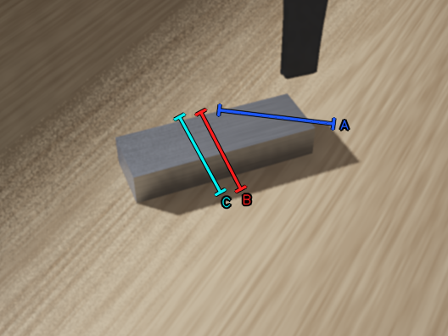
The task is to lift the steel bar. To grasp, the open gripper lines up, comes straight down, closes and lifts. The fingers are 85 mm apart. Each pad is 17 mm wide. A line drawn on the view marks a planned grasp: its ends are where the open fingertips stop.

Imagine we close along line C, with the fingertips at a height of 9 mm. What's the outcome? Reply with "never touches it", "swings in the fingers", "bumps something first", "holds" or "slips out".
holds
